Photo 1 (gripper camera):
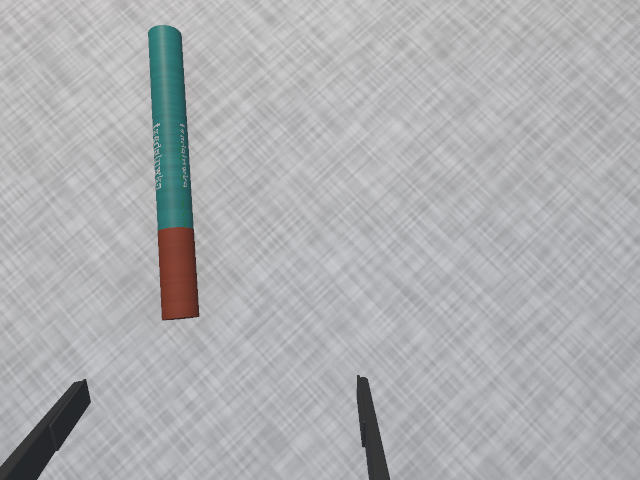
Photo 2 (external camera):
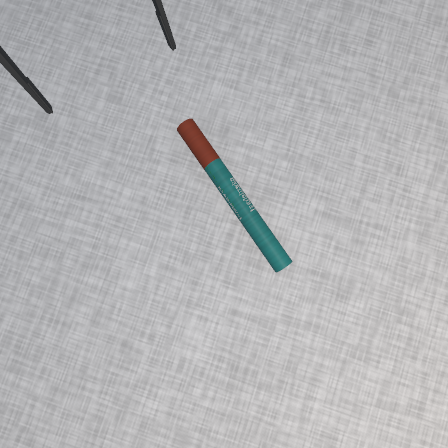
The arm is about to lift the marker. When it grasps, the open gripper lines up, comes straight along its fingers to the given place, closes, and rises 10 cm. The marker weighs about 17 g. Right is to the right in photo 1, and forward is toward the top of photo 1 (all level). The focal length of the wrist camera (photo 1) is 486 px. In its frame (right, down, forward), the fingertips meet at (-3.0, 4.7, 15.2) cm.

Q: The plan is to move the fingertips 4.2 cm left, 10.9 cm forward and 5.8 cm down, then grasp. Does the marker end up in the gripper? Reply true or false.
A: true

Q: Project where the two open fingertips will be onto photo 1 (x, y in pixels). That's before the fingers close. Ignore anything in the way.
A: (78, 134) and (256, 131)

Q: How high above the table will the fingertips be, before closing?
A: 1.2 cm
